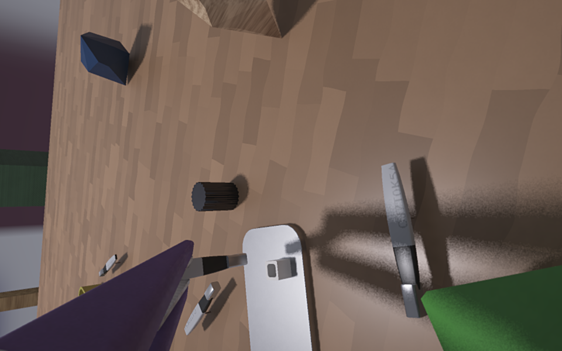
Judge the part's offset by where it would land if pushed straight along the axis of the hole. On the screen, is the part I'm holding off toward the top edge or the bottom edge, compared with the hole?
top
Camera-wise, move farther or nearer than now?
Nearer
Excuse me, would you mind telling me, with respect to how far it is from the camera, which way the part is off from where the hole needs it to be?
Too far from the camera
